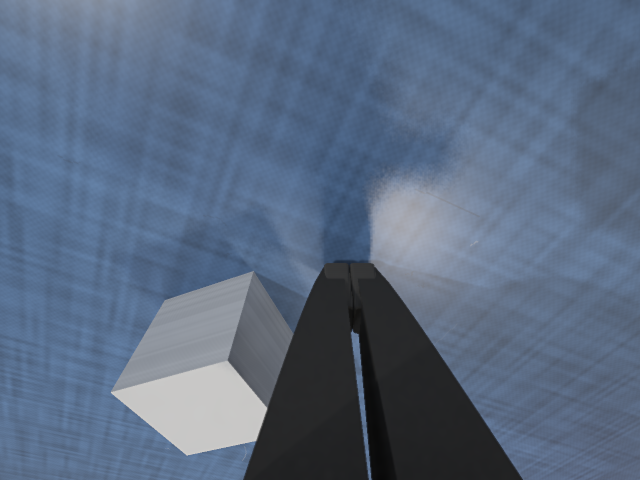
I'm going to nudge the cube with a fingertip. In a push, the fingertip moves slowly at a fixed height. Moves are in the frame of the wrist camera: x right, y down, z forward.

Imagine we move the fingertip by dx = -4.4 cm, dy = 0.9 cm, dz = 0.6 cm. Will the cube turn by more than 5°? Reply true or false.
true

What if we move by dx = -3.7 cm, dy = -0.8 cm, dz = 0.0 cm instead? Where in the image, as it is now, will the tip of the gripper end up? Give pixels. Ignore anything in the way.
[254, 255]

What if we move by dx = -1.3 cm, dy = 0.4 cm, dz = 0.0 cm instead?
[315, 284]
